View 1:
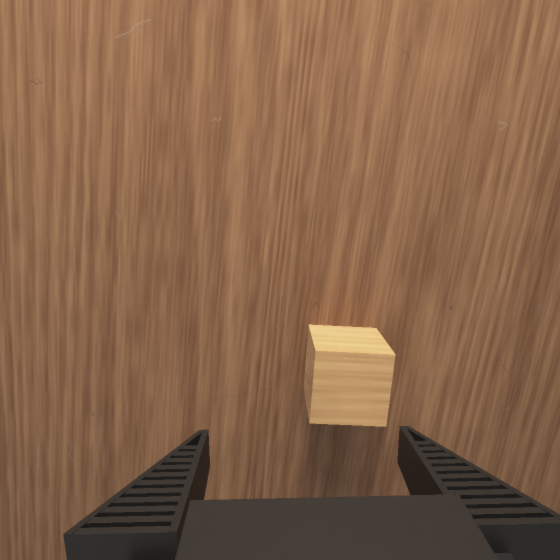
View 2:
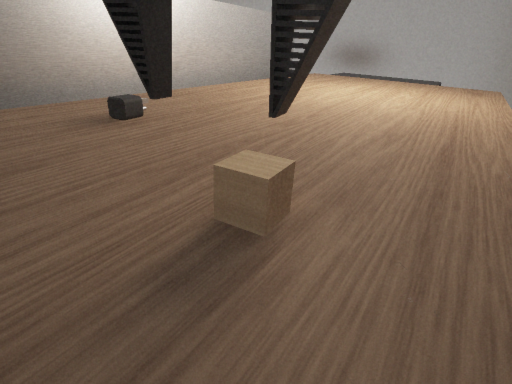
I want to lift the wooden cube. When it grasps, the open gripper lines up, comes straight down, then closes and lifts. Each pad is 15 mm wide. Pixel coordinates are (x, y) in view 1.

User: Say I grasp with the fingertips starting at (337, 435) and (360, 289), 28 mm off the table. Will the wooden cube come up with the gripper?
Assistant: Yes
